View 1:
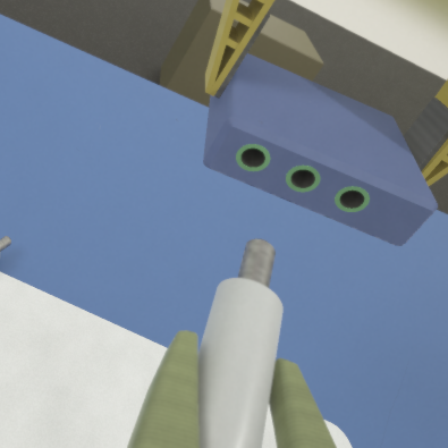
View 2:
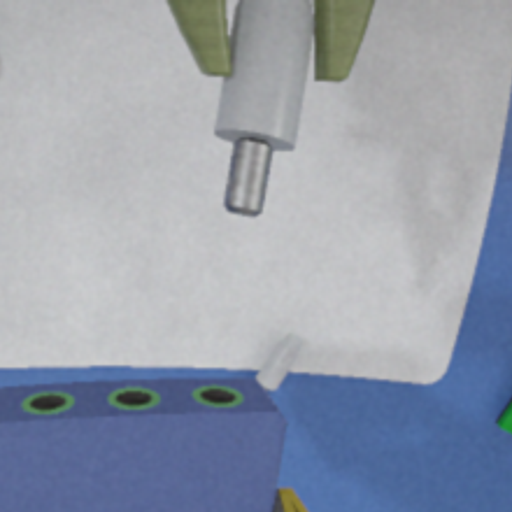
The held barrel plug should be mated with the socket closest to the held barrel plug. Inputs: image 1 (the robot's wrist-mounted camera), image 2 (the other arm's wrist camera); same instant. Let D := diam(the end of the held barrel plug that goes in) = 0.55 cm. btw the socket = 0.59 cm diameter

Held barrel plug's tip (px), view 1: (261, 246)
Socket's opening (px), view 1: (253, 157)
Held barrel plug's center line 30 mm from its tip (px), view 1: (220, 432)
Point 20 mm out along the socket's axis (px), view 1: (255, 220)
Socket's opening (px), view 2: (218, 396)
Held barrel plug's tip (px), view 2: (241, 214)
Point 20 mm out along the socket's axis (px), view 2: (226, 275)
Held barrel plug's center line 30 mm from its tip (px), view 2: (273, 22)
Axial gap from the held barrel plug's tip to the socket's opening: 29.7 mm
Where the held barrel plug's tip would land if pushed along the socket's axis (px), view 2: (227, 405)
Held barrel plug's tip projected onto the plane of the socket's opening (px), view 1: (256, 146)
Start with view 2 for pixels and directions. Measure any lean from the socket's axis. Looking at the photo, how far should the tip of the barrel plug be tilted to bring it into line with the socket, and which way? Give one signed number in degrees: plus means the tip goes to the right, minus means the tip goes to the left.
6.7°
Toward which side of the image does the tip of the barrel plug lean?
Left
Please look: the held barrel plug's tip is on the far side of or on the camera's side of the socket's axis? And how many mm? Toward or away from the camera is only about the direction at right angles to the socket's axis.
Camera's side, 3.2 mm
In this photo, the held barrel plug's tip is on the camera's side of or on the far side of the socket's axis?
Camera's side
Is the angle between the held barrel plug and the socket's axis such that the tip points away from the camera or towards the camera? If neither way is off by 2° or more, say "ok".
Towards
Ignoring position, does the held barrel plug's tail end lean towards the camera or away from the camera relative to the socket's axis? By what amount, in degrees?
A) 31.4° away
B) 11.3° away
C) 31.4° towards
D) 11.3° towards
B
